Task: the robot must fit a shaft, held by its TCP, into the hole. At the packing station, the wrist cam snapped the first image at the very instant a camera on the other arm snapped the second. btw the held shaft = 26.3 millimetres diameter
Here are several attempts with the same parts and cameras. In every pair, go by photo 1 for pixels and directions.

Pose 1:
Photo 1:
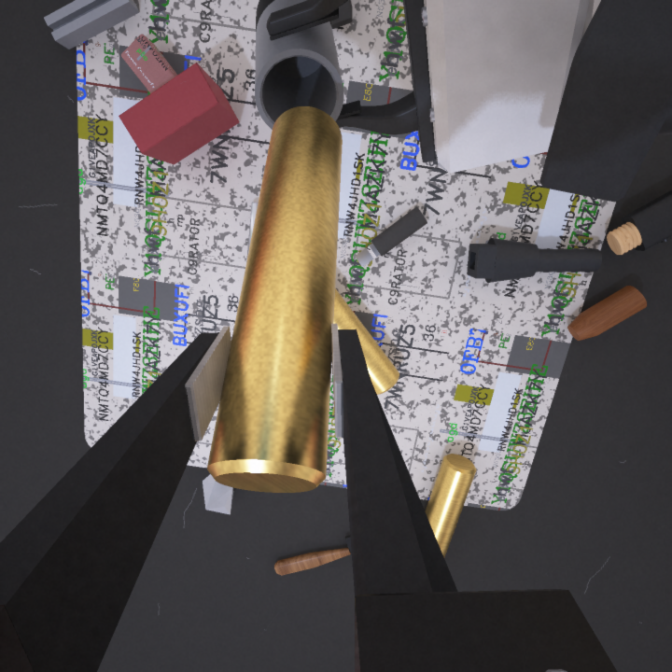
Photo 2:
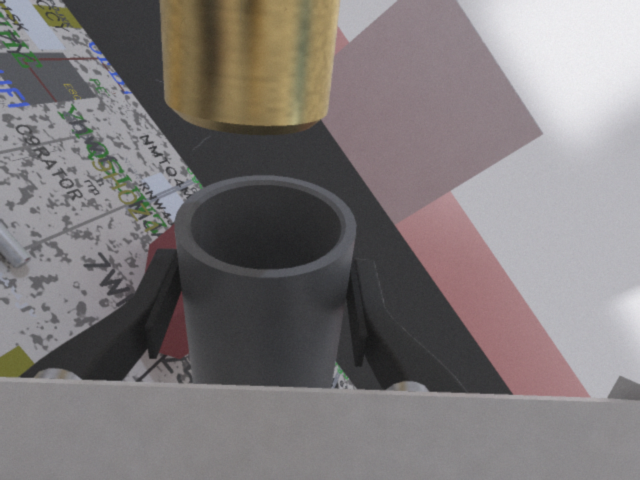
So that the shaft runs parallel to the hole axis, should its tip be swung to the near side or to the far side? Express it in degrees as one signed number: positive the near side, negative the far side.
0
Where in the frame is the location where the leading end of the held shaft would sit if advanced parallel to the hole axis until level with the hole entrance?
(304, 106)

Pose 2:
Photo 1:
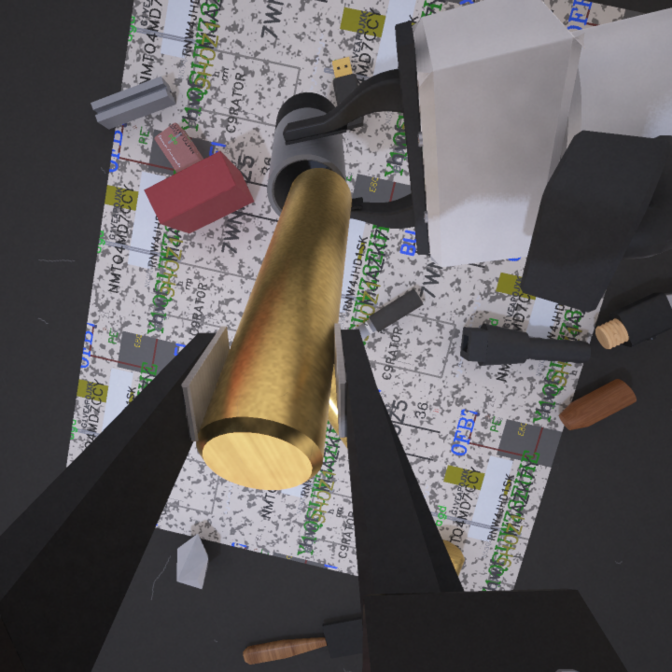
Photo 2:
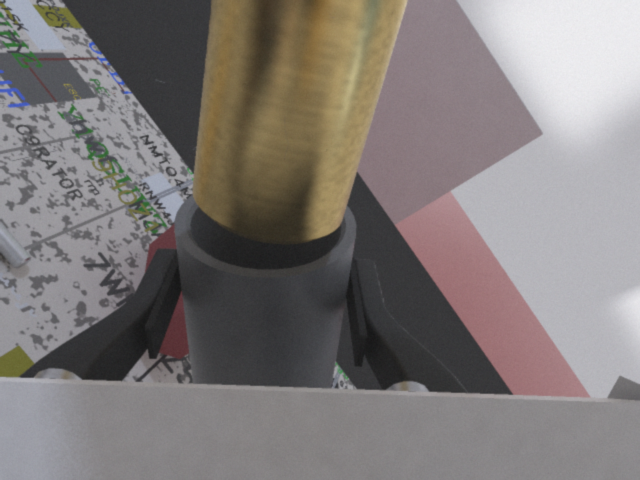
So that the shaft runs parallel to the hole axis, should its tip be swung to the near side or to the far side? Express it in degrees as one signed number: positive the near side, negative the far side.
7
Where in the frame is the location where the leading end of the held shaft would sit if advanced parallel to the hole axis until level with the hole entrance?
(320, 189)

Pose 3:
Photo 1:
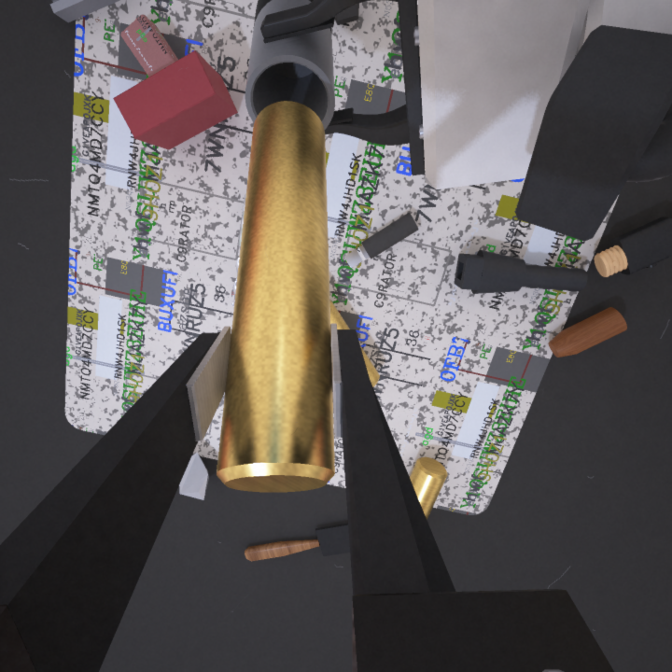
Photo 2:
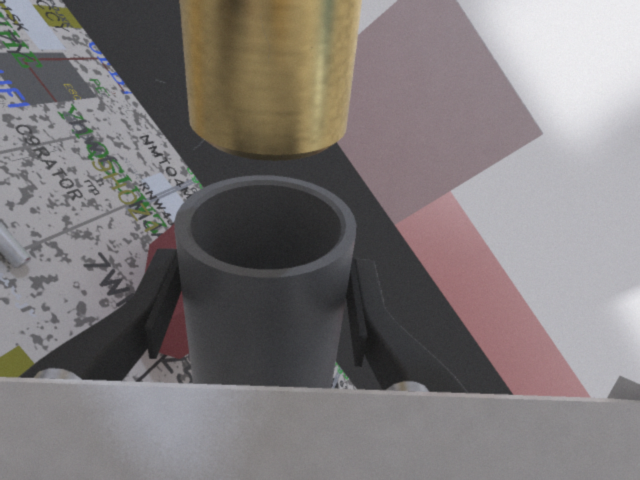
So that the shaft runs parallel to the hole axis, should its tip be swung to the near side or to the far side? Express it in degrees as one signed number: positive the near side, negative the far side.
0
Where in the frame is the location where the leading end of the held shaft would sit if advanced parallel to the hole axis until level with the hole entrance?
(290, 103)

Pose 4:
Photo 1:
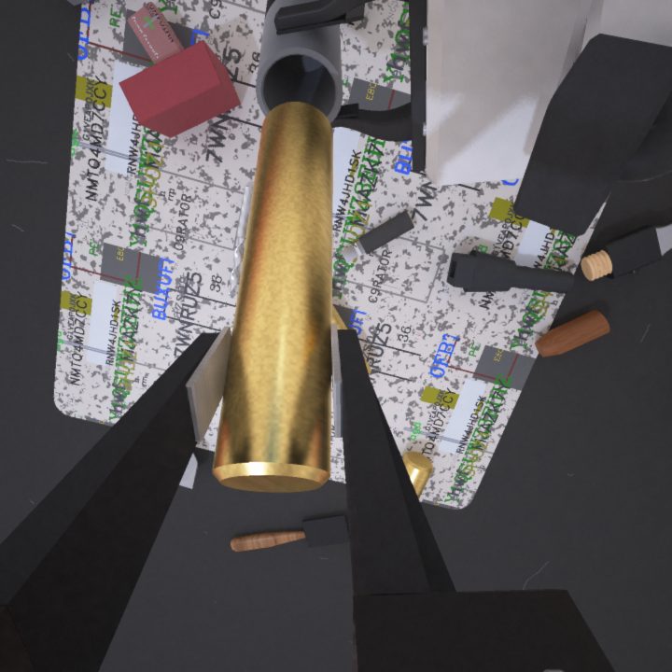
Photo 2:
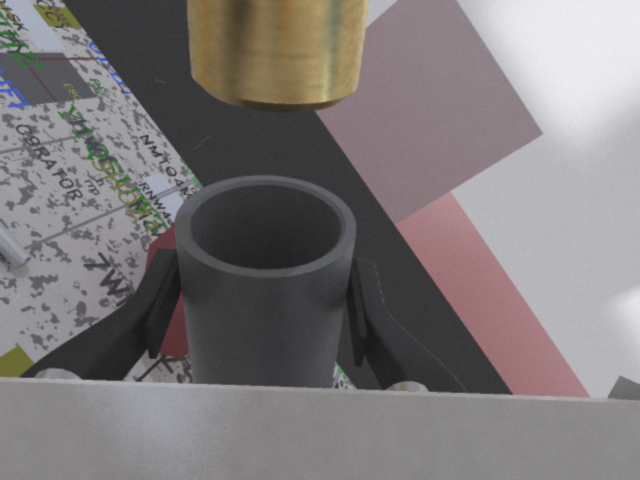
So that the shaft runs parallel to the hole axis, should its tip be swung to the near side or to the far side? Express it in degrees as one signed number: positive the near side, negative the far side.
0
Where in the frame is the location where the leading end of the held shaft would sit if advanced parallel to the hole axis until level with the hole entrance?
(299, 92)

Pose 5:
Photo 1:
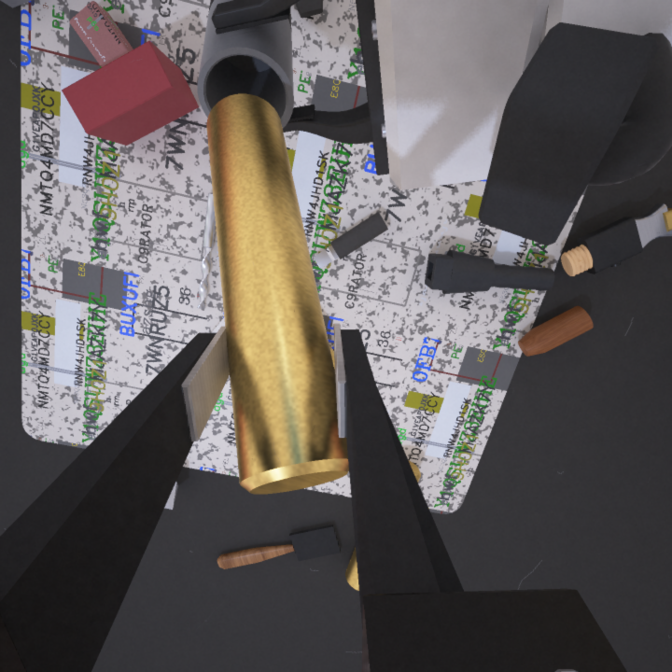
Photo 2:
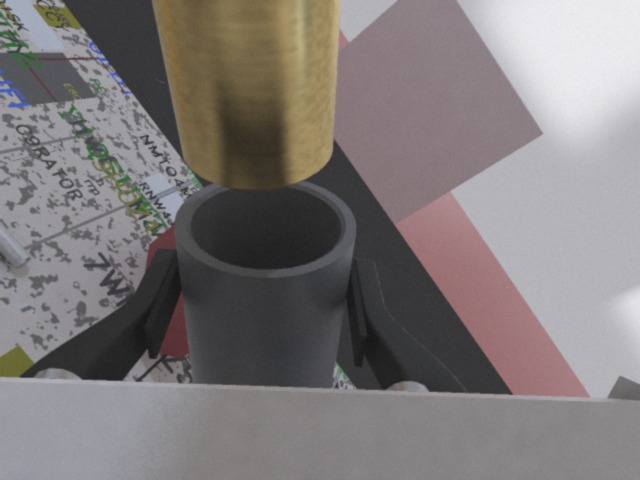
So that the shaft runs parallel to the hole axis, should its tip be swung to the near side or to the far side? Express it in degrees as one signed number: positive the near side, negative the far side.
0
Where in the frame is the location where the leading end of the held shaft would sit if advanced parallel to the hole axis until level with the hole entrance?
(245, 103)

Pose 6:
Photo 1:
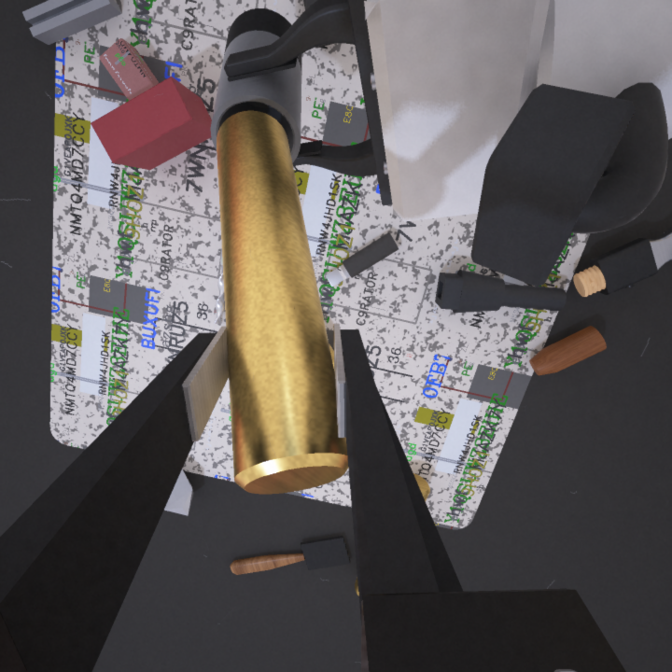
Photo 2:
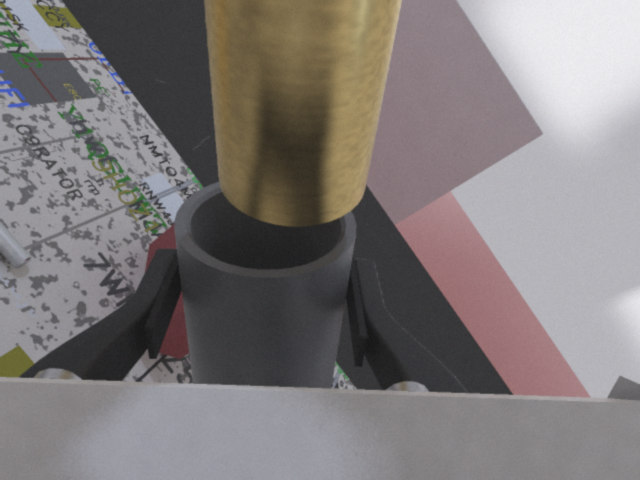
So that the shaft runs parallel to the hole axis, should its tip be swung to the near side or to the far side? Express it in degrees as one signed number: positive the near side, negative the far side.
4
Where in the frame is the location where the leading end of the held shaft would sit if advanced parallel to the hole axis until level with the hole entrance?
(254, 128)
